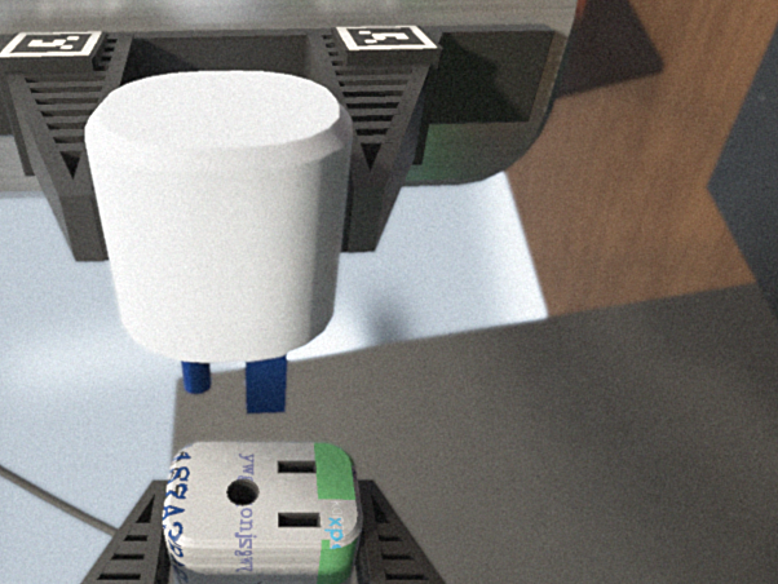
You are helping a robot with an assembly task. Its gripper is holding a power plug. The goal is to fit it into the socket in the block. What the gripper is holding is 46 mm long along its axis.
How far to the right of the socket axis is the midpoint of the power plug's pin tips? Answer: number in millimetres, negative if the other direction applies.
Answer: -6.9

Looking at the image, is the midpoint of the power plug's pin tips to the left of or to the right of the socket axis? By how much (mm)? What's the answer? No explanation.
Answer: 6.9 mm left

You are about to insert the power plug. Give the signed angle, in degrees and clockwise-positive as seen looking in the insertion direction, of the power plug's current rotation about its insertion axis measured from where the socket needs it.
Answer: -3.5°

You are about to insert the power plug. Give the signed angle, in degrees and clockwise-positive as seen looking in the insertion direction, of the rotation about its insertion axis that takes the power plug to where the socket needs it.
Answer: +3.5°

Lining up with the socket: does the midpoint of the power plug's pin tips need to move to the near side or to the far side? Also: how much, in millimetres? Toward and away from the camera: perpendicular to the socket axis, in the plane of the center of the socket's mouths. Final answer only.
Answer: 1.1 mm to the near side

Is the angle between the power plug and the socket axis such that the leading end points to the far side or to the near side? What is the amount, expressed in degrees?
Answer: 0.0°
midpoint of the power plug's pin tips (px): (233, 385)
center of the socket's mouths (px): (272, 492)
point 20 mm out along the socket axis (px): (273, 425)
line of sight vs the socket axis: 35.5°

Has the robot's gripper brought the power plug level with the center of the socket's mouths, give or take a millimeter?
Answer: no
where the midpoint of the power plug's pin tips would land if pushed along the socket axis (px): (237, 488)
